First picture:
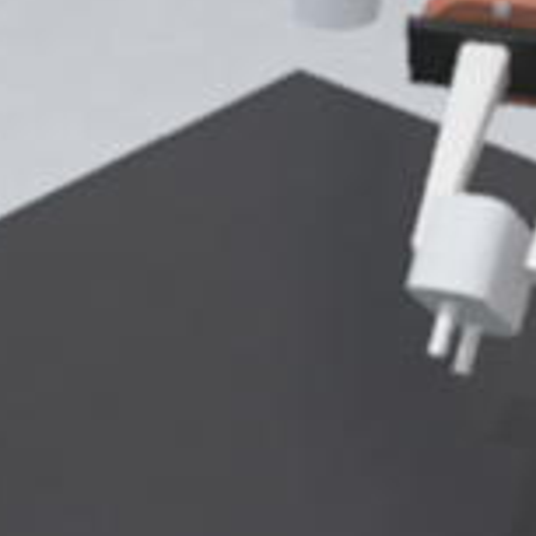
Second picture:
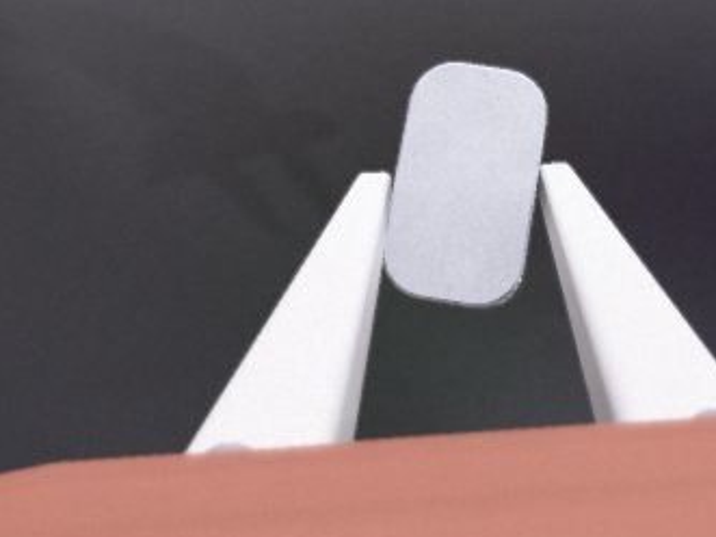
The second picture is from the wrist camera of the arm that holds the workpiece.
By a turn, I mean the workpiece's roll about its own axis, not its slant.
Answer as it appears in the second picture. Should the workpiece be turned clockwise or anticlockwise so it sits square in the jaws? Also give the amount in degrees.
12.3° anticlockwise
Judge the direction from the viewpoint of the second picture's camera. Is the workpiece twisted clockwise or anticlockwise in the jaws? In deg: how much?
12.3° clockwise
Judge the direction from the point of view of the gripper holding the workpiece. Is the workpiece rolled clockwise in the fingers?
yes
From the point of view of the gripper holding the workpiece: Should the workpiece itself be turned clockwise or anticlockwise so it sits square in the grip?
anticlockwise
